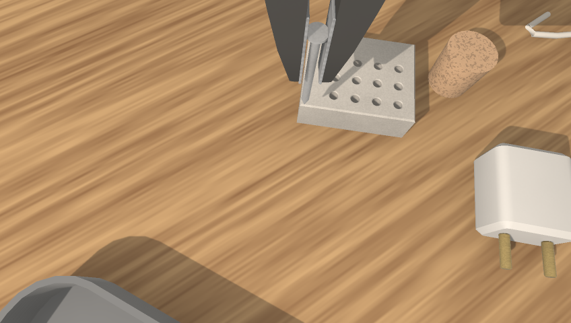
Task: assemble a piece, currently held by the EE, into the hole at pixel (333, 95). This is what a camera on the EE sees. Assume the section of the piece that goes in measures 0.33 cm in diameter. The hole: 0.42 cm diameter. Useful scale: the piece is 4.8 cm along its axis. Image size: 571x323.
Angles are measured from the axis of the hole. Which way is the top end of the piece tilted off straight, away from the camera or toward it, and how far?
Toward the camera, 4.2 degrees
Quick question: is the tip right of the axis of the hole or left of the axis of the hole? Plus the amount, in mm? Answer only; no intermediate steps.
Left, 12.0 mm
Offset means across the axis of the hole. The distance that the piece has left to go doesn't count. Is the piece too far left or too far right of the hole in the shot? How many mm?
Left, 12.0 mm
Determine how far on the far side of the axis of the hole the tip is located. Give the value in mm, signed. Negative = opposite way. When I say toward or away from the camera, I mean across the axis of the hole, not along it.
-15.2
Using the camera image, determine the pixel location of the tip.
[304, 103]
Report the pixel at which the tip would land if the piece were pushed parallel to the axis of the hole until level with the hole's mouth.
[301, 115]
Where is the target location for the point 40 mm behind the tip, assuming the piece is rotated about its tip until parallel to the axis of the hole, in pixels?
[316, 41]
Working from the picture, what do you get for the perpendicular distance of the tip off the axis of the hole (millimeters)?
19.3 mm
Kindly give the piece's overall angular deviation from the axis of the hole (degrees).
4.2°
